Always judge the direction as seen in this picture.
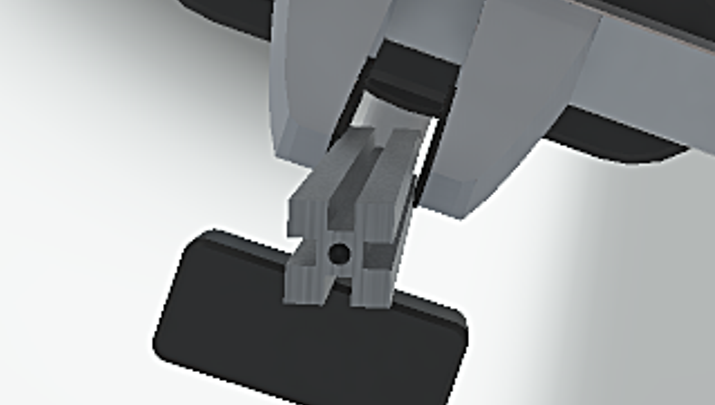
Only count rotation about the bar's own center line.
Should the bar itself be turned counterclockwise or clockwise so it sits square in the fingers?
clockwise
